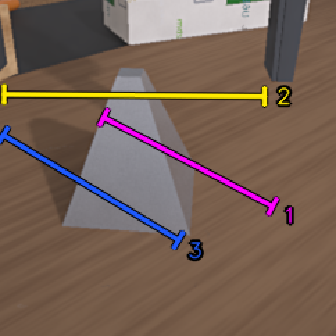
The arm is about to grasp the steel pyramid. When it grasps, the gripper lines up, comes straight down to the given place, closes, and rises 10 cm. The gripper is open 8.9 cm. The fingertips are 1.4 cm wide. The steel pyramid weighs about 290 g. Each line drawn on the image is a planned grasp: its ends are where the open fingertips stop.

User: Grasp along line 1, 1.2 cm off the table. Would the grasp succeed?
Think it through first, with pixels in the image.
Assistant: Open fingertips: (103, 117) and (272, 206)
Way in: clear.
The fingers overlap it by 2.8 cm from their tips.
They meet a corner or a slope.
That's too steep for friction to hold.
Answer: No
